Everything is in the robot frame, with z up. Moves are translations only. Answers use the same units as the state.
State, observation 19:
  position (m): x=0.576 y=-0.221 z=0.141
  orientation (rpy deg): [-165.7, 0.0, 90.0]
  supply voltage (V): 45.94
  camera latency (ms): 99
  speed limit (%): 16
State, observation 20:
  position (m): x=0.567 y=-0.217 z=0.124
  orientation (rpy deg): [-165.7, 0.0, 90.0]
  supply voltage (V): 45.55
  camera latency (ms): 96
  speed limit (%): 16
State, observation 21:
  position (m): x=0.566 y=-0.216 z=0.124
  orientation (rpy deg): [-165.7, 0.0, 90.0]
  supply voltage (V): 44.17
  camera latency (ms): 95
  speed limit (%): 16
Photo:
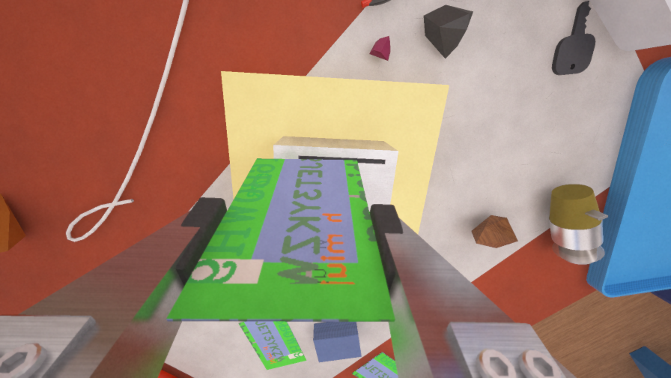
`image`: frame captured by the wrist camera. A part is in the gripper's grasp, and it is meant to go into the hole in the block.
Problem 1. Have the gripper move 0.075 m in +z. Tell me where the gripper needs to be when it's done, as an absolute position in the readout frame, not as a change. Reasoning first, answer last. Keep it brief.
Now at x=0.566 y=-0.216 z=0.124
Move by x=0.000 y=0.000 z=0.075
x: 0.566 + 0.000 = 0.566
y: -0.216 + 0.000 = -0.216
z: 0.124 + 0.075 = 0.199
Answer: x=0.566 y=-0.216 z=0.199
